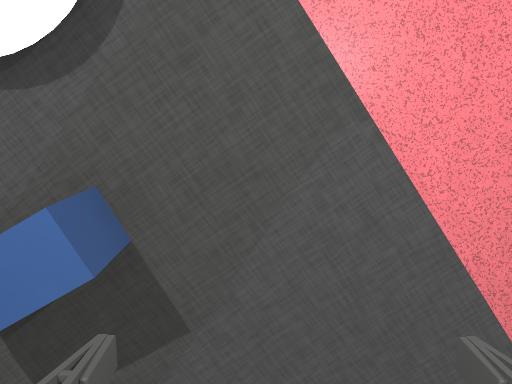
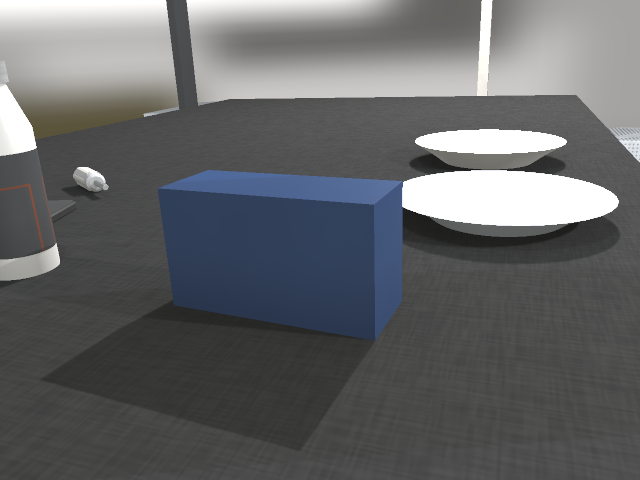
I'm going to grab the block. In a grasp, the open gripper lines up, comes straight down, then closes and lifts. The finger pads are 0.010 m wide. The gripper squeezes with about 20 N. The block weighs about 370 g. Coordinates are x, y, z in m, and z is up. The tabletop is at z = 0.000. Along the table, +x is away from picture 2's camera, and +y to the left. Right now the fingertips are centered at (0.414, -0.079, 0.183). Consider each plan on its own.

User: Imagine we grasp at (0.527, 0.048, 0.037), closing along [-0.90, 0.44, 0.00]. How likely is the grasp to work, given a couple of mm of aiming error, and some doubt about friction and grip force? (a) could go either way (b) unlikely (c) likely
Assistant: c

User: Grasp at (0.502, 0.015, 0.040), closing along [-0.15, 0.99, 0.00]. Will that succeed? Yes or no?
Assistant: No

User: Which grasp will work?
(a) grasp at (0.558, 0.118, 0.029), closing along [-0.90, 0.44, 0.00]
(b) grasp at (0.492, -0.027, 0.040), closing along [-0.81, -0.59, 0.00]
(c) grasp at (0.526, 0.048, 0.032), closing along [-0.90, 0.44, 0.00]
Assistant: (c)

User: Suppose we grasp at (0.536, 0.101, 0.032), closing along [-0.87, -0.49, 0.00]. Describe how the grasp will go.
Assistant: It slips out as the fingers close.

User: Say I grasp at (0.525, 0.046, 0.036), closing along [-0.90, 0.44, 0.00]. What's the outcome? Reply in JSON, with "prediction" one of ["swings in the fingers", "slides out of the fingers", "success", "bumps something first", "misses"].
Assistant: {"prediction": "success"}

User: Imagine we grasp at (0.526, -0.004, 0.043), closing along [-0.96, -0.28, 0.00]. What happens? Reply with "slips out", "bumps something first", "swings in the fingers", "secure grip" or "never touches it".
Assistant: slips out

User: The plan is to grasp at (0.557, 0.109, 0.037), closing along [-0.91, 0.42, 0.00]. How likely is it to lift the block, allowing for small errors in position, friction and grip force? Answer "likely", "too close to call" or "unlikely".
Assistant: unlikely

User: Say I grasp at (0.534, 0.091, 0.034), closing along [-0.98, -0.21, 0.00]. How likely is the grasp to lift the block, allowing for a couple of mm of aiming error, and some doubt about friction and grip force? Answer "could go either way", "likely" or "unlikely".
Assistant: could go either way

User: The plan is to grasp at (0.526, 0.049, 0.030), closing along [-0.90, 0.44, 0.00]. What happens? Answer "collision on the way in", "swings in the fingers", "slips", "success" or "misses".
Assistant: success

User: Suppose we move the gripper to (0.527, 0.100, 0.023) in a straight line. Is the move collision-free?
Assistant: No.

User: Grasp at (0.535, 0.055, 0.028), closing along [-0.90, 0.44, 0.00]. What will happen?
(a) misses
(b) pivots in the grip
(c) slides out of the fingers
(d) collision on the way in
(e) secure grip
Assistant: e

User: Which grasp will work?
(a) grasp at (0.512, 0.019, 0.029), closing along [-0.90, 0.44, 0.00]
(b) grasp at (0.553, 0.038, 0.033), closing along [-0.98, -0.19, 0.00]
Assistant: (a)
